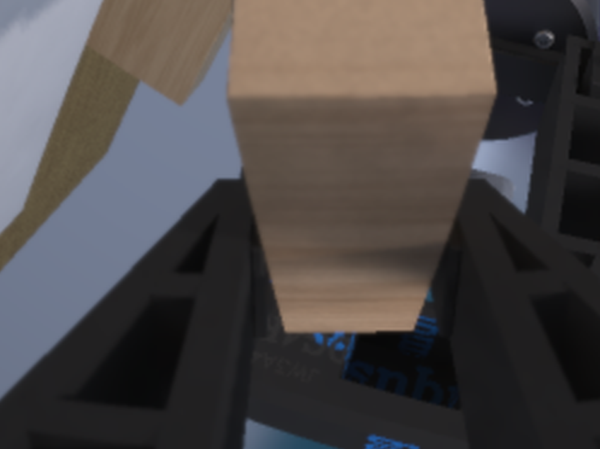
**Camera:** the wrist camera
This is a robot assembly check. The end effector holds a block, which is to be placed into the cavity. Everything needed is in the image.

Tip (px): [348, 291]
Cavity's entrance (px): [411, 355]
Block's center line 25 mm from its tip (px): [351, 233]
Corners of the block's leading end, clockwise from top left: [287, 251], [409, 250], [412, 330], [285, 332]
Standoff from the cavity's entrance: 11.8 mm
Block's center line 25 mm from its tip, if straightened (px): [358, 211]
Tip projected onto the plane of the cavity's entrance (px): [345, 319]
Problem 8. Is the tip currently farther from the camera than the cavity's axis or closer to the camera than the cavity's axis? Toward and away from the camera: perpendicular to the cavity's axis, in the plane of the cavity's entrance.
Farther
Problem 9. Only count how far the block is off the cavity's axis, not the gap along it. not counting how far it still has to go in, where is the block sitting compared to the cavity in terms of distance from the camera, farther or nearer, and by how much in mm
farther, 3.6 mm
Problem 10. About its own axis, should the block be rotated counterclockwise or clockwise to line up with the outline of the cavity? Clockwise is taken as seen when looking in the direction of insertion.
Clockwise
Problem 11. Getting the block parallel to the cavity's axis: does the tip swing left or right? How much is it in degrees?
0°
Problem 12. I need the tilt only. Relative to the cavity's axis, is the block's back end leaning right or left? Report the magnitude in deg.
0°
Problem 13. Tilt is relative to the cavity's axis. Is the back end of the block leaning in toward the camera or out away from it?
toward
